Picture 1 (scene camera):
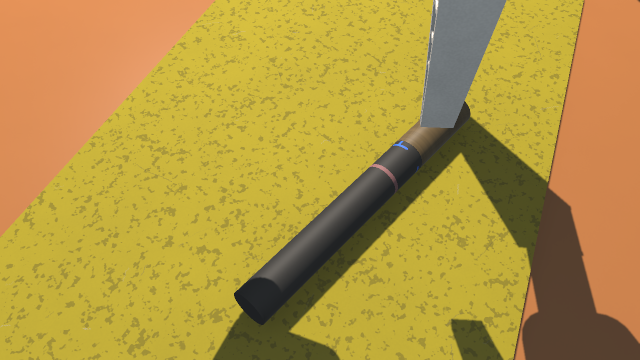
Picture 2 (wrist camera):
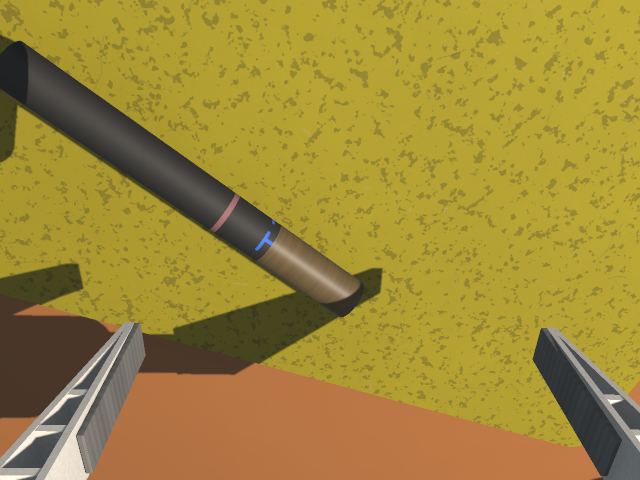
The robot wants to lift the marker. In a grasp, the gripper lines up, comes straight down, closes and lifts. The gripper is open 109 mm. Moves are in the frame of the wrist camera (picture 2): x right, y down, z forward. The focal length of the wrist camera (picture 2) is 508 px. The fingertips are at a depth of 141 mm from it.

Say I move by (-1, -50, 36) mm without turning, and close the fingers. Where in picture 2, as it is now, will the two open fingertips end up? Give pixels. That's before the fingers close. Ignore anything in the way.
(178, 174) and (490, 180)

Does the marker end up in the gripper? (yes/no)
no
